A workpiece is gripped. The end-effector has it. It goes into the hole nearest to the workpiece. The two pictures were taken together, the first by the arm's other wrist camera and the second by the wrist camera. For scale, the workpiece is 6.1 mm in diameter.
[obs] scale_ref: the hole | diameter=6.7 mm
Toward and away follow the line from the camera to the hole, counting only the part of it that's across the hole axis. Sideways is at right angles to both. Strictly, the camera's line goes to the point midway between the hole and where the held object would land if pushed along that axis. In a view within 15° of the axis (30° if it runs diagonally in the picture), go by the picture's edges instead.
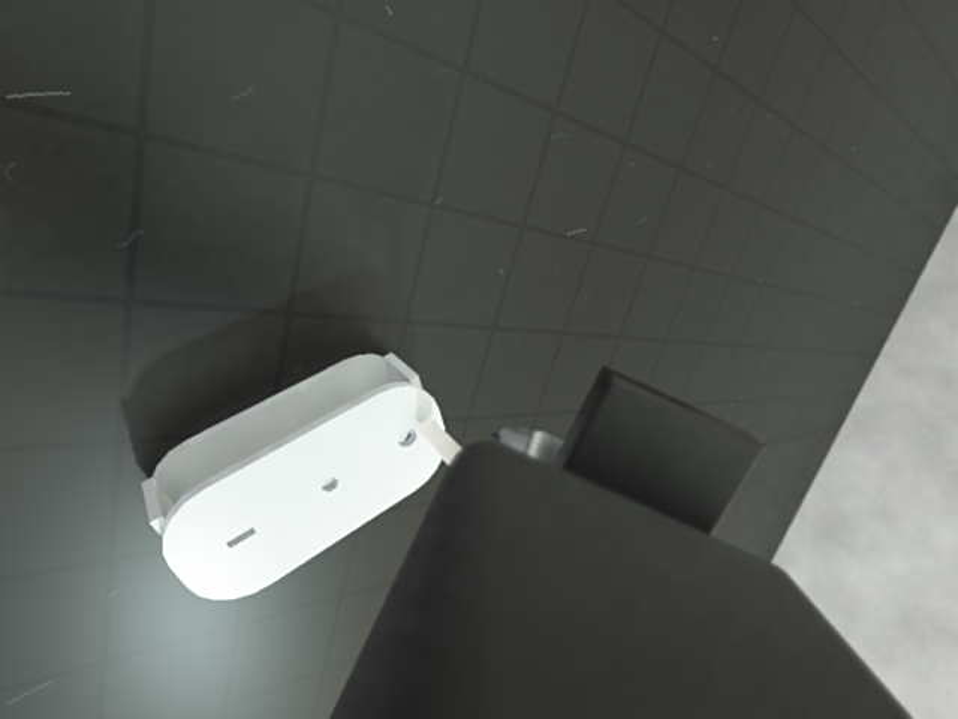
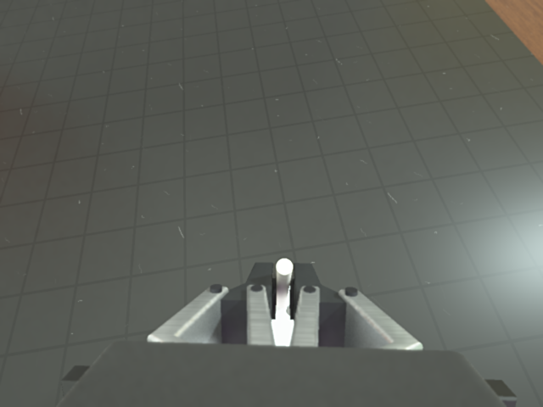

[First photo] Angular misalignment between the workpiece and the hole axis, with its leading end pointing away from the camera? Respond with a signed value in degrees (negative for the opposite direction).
-3

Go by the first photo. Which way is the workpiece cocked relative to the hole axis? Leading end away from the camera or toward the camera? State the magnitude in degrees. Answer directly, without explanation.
3° toward

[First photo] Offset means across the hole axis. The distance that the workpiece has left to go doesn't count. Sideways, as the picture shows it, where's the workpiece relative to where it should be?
Too far right

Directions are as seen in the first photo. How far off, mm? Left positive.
-6.7 mm
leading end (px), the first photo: (427, 427)
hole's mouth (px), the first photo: (407, 438)
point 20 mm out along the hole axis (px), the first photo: (440, 472)
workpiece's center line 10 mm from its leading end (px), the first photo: (444, 445)
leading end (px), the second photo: (281, 302)
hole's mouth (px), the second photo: (291, 310)
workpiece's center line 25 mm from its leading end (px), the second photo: (282, 292)
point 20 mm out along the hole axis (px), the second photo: (291, 303)
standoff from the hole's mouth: 0.28 cm
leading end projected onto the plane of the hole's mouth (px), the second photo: (281, 303)
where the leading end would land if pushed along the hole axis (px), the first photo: (423, 423)

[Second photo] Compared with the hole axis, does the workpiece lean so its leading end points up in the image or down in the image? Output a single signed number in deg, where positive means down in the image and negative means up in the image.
1

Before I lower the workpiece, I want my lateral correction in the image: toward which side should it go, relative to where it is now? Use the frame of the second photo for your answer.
The right.

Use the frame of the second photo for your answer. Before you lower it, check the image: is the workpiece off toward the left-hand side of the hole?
Yes
